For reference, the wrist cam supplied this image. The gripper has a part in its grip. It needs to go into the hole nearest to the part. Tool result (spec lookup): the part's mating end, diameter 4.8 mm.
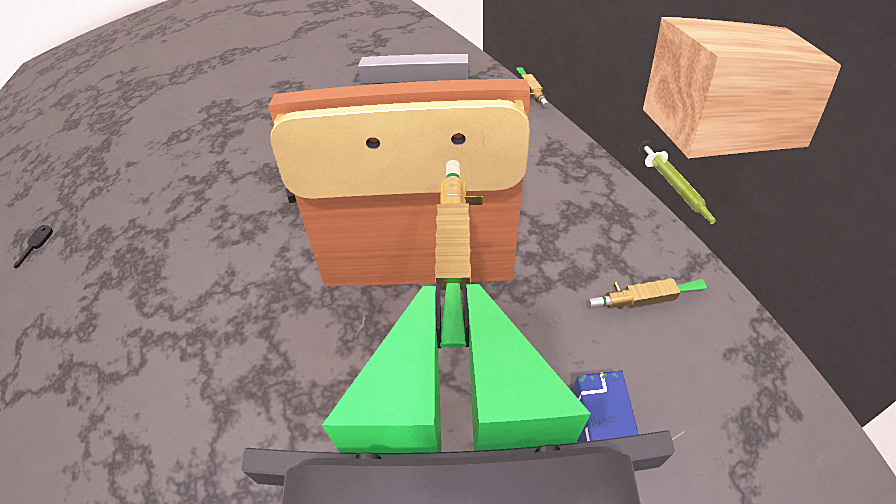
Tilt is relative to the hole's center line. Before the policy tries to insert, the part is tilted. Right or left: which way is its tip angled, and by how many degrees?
Right, 2 degrees
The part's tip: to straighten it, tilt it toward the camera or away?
Away, by 4°.
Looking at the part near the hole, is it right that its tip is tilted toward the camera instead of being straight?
Yes
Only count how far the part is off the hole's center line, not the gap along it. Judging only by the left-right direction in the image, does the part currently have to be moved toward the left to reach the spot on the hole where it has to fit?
No
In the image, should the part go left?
No
